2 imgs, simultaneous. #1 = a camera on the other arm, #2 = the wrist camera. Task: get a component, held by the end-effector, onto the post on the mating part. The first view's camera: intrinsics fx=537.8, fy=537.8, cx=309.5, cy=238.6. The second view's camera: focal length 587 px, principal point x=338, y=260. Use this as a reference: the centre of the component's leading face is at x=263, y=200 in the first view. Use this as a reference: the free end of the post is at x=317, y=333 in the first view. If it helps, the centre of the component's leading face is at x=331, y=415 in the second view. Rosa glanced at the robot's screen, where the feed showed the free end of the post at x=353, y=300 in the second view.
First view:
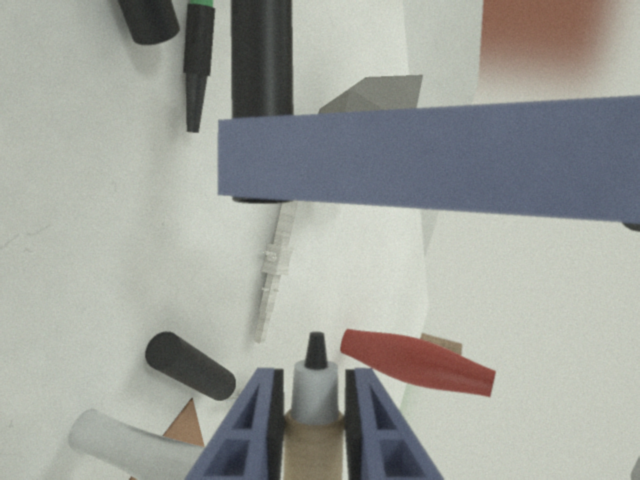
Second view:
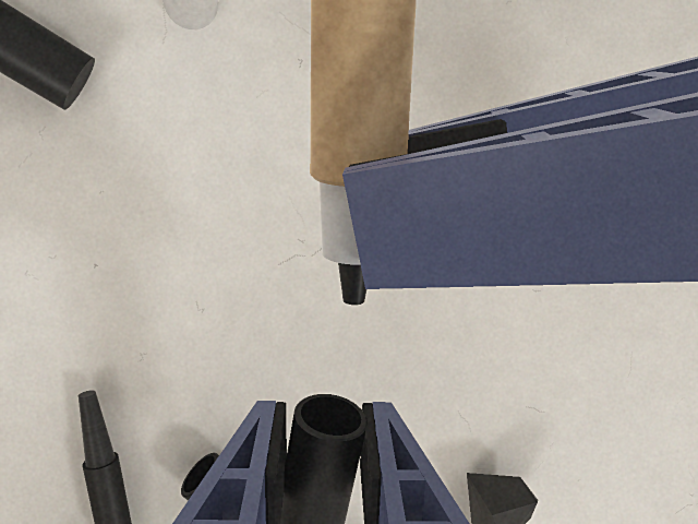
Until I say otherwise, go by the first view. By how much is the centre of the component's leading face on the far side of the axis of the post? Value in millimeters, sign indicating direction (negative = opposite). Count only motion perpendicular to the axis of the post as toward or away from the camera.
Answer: 5
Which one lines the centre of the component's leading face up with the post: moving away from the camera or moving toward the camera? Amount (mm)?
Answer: 5 mm toward
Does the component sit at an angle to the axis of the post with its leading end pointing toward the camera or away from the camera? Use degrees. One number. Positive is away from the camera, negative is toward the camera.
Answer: -9
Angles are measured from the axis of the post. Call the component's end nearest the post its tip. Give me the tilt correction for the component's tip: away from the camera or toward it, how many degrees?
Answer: Away from the camera, 9°
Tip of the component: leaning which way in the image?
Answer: Right
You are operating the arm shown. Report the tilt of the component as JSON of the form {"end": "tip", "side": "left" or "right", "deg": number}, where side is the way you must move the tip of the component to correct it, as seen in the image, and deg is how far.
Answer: {"end": "tip", "side": "left", "deg": 2}
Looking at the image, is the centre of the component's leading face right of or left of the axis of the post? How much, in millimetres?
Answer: 13 mm left
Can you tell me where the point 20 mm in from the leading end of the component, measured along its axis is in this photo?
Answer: x=262, y=113
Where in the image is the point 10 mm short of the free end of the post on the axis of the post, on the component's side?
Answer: x=318, y=289
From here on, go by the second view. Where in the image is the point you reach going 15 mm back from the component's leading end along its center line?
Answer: x=318, y=476
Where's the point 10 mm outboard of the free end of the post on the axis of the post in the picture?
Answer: x=351, y=359
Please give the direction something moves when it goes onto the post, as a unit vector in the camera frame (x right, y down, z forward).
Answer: [0.02, -0.95, -0.32]
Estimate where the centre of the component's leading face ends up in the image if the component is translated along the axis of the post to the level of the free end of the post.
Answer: x=334, y=271
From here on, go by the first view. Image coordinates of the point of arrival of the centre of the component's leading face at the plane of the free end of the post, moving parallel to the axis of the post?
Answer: x=261, y=326
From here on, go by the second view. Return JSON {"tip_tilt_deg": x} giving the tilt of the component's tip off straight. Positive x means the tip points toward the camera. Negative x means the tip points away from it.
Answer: {"tip_tilt_deg": 3}
